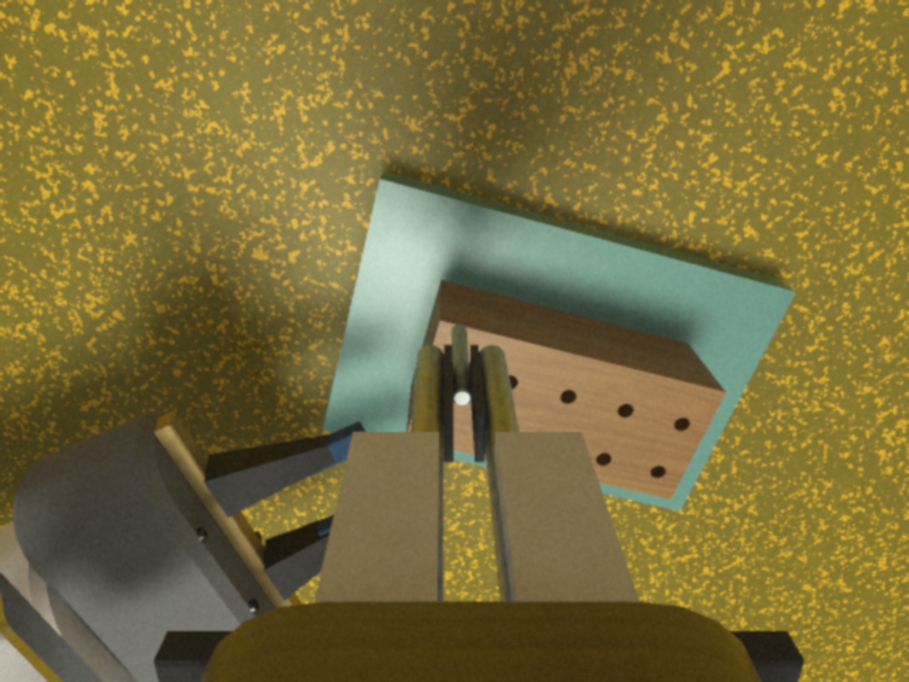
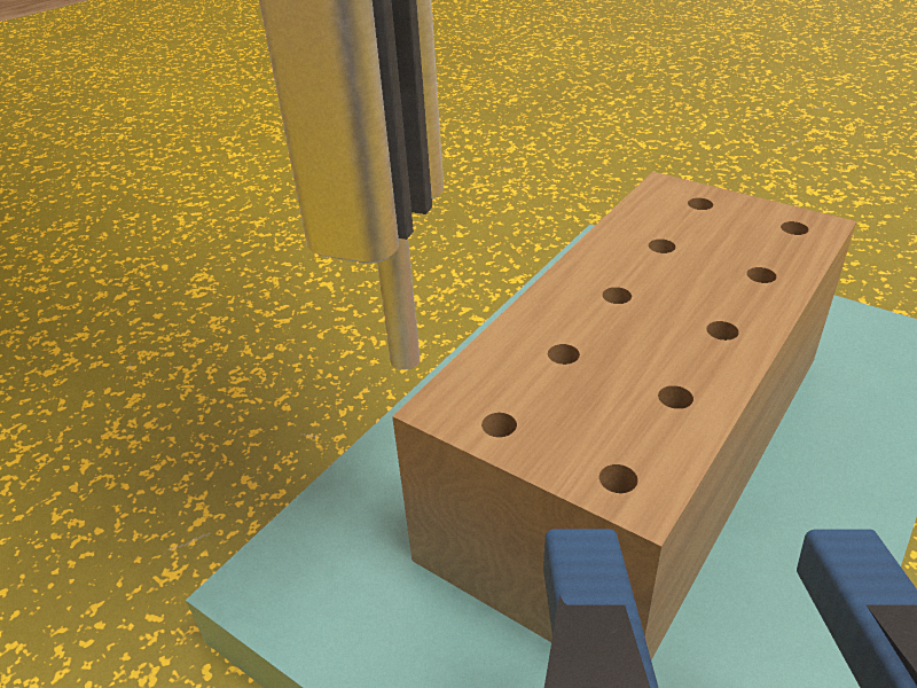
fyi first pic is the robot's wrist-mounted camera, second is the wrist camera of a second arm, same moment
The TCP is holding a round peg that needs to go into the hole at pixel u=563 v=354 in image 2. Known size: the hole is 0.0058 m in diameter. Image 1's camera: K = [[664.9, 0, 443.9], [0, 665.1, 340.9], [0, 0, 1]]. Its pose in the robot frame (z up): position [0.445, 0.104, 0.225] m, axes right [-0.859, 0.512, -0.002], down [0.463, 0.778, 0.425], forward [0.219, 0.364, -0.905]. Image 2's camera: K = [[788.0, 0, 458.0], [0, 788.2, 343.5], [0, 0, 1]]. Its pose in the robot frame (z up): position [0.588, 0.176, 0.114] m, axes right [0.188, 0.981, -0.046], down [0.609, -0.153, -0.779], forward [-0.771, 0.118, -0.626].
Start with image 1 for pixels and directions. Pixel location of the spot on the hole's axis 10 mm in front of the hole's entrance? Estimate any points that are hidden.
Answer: [512, 397]
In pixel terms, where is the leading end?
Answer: [458, 330]
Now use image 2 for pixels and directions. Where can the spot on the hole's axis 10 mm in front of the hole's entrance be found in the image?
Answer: [565, 309]
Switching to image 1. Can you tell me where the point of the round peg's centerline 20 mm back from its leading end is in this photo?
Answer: [460, 358]
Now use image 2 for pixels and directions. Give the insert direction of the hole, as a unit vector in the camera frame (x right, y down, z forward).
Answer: [0.05, 0.78, 0.63]
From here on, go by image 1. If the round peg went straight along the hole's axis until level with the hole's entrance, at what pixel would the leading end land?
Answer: [458, 322]
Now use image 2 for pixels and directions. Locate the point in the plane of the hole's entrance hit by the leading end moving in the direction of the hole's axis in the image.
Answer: [409, 393]
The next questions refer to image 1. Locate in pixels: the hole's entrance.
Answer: [509, 382]
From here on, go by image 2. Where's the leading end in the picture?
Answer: [405, 362]
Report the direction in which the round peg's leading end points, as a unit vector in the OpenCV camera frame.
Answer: [0.05, 0.78, 0.62]
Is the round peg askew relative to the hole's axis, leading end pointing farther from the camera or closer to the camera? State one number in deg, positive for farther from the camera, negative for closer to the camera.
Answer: 0
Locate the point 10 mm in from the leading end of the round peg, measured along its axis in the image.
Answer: [399, 314]
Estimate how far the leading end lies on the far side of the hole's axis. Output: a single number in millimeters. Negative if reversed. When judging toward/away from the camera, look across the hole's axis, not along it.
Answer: -9.4
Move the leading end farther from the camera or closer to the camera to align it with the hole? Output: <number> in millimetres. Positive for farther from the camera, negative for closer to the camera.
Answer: 9.4
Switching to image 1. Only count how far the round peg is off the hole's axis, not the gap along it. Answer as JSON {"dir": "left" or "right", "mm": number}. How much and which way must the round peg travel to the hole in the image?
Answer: {"dir": "right", "mm": 14.8}
